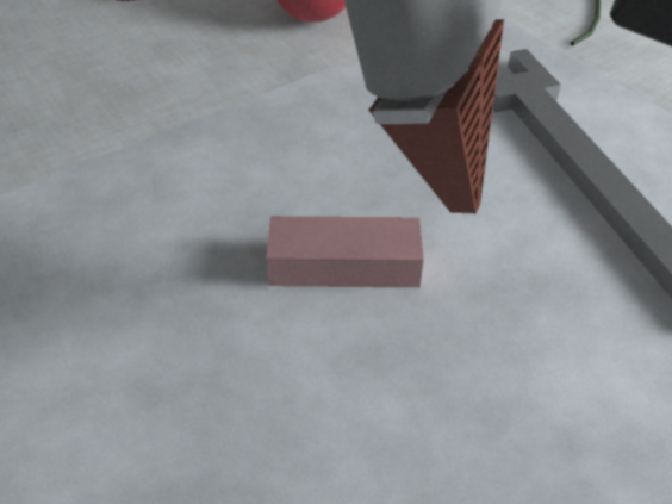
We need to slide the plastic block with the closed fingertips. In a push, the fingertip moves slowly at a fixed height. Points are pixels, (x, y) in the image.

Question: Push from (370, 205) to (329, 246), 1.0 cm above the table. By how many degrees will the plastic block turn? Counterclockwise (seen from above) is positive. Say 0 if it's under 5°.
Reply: 13
